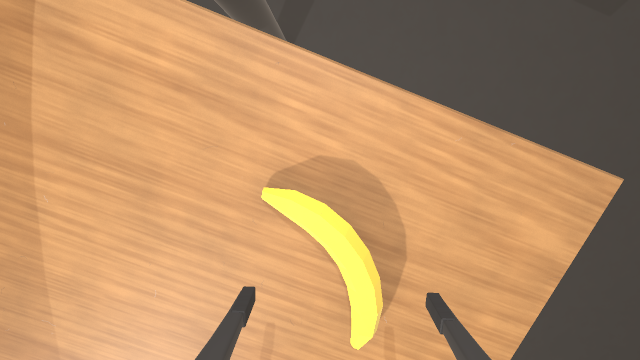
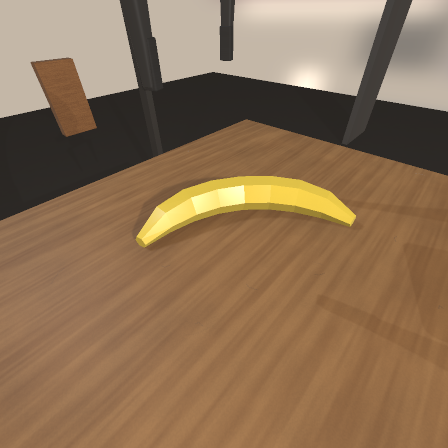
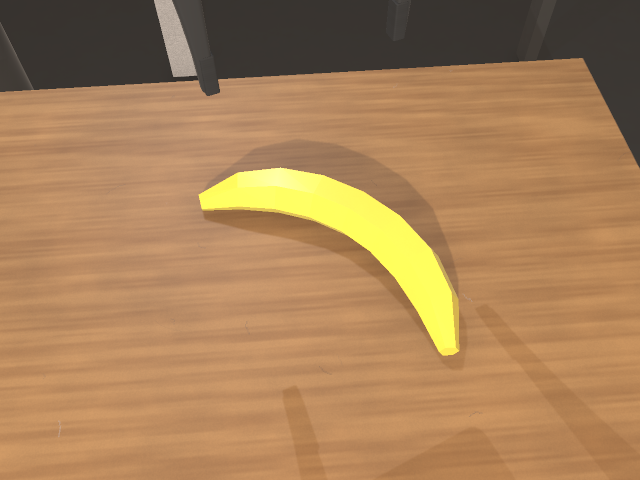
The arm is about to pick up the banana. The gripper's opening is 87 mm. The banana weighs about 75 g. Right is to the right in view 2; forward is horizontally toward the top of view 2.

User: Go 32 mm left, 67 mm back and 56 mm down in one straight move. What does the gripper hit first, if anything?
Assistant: Nothing
